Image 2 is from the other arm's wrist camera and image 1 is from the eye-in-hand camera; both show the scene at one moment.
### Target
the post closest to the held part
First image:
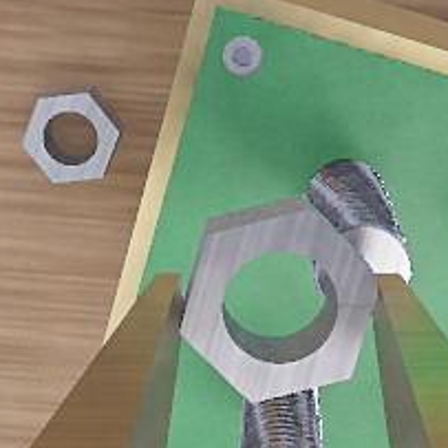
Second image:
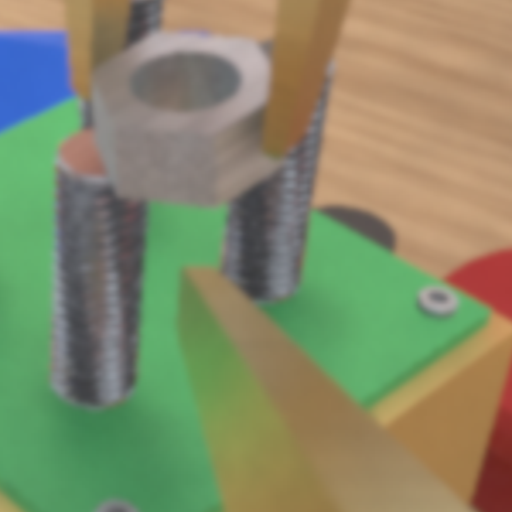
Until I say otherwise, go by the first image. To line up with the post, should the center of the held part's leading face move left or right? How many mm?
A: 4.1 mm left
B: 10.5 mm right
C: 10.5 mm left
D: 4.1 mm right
B
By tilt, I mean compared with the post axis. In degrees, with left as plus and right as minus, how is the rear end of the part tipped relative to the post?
-4.3°
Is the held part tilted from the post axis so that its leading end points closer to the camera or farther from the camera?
Farther
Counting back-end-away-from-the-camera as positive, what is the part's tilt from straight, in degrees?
-4.0 degrees
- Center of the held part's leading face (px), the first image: [274, 285]
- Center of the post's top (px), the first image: [363, 272]
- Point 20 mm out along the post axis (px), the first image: [377, 332]
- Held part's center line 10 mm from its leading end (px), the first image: [280, 307]
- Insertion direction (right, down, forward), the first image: [0.00, -0.31, 0.95]
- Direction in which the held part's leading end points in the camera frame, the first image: [-0.07, -0.23, 0.97]
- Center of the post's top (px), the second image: [104, 152]
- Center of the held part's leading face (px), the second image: [187, 155]
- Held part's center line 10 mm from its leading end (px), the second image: [185, 82]
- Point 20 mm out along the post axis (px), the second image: [111, 2]
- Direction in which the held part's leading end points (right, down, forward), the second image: [0.13, 0.76, 0.64]
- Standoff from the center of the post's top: 2.9 mm
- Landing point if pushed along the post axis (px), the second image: [185, 175]
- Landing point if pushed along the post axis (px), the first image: [274, 277]
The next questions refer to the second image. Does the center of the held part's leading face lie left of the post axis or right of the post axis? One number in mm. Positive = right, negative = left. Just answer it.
9.7
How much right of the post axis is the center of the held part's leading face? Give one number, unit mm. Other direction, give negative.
9.7
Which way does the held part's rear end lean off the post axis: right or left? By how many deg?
Left, 5.3°
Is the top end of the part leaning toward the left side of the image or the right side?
Left side
